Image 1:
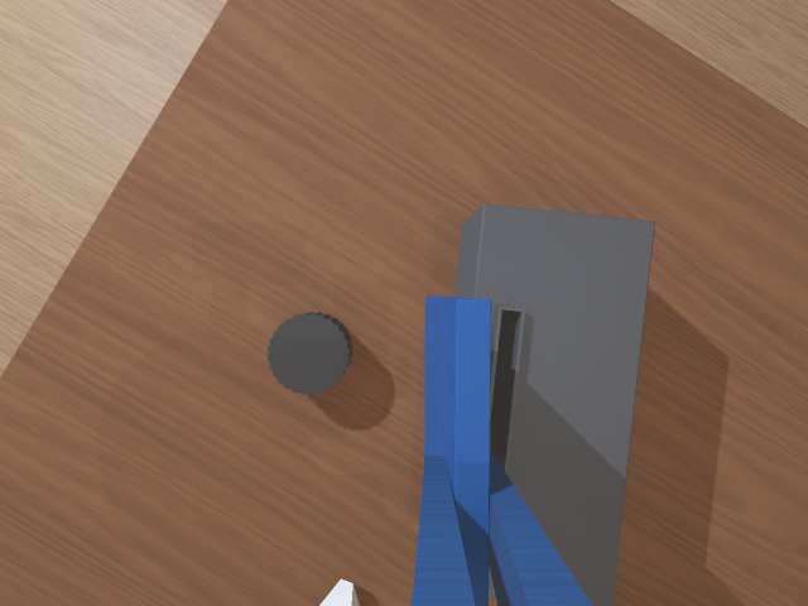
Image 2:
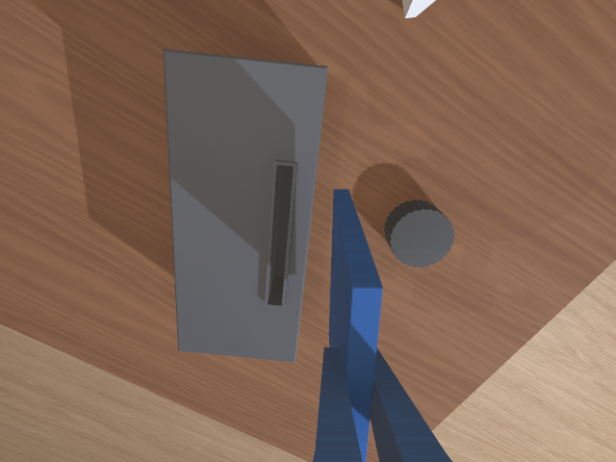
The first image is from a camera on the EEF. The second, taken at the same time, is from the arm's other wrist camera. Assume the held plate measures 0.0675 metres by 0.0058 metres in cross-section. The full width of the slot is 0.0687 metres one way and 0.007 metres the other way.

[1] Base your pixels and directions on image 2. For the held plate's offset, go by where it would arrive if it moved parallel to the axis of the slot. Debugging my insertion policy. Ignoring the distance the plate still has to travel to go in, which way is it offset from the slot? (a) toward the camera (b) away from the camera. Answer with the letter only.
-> b
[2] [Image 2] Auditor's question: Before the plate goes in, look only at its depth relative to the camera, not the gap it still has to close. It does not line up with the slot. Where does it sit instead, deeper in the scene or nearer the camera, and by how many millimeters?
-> Deeper in the scene, 4.5 mm
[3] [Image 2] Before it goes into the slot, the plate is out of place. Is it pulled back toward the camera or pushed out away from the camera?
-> Pushed out
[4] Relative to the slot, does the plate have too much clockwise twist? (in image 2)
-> No.
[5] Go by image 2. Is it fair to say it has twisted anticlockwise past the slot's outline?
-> Yes
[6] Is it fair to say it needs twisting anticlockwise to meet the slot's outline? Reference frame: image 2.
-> No
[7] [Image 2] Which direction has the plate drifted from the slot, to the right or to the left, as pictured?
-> It has drifted to the right.
